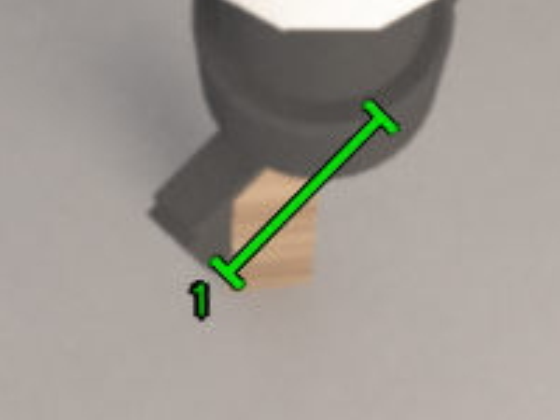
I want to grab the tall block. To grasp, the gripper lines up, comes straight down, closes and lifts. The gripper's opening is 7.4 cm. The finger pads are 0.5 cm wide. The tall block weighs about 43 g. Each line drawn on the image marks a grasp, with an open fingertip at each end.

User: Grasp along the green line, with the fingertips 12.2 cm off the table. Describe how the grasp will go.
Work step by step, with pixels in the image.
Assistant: Open fingertips: (227, 272) and (380, 117)
Way in: clear.
The fingers overlap it by 0.7 cm from their tips.
They only catch its edge, so the first finger pushes it aside.
Answer: A finger catches its edge, and pushes it aside.
